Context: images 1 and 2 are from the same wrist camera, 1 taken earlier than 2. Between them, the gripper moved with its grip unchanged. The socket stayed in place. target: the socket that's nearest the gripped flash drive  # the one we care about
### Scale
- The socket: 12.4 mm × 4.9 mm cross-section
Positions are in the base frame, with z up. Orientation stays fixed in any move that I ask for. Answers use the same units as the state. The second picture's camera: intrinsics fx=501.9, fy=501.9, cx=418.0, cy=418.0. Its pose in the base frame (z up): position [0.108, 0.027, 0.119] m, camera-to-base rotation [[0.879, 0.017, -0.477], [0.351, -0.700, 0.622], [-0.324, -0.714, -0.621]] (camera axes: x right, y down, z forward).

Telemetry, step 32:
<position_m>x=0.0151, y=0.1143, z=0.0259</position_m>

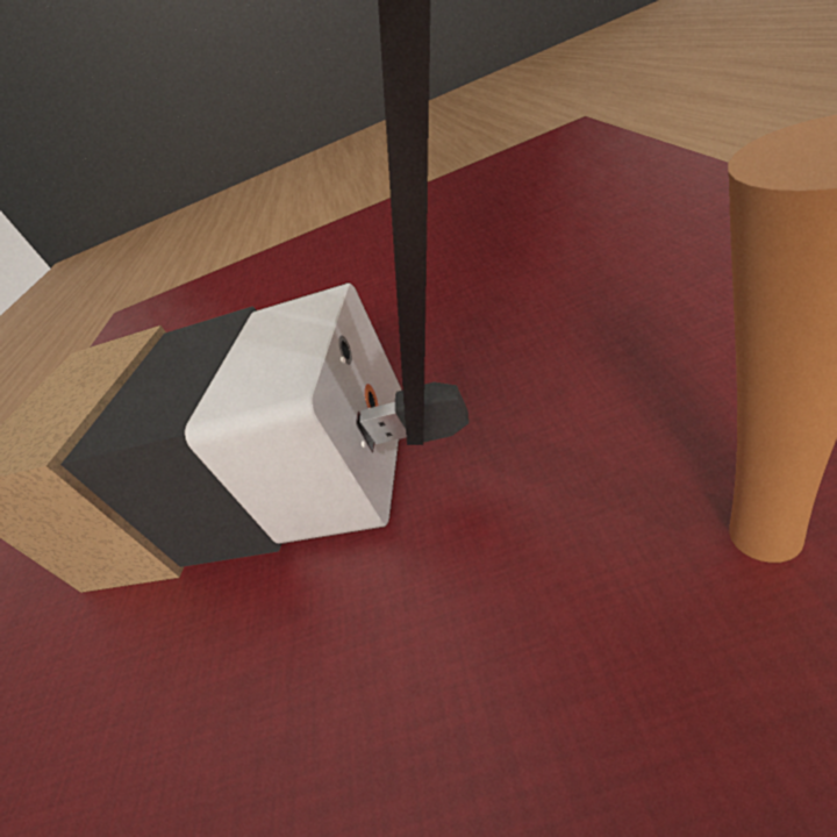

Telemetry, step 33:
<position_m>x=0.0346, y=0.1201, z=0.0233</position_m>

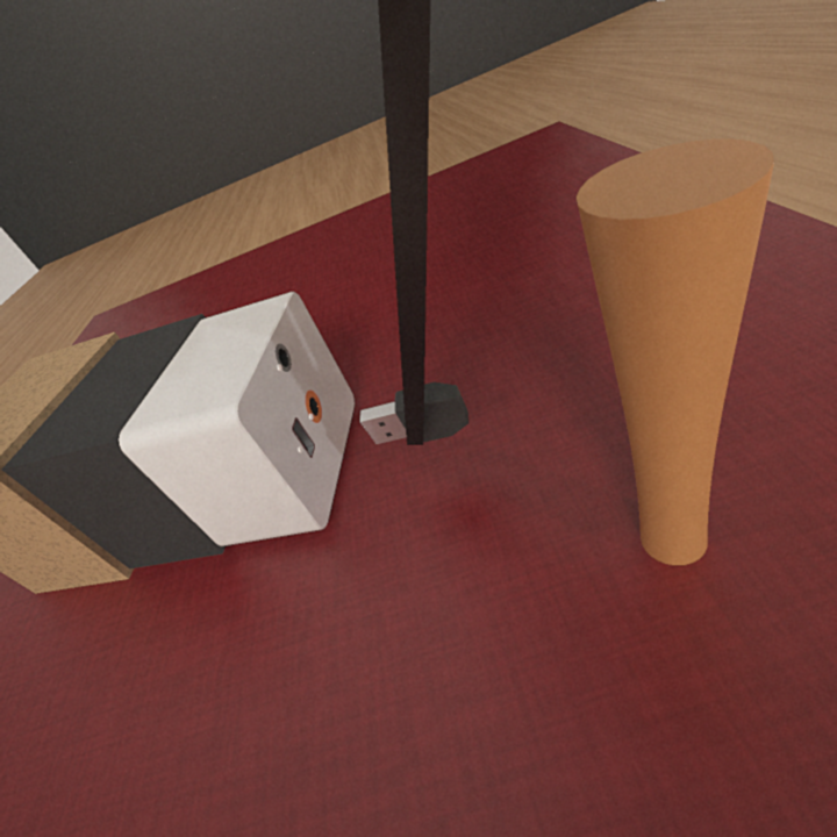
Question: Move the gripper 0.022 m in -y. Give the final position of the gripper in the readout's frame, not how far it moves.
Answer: x=0.0346, y=0.0981, z=0.0233
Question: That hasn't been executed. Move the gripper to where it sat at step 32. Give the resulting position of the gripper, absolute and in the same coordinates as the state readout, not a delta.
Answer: x=0.0151, y=0.1143, z=0.0259
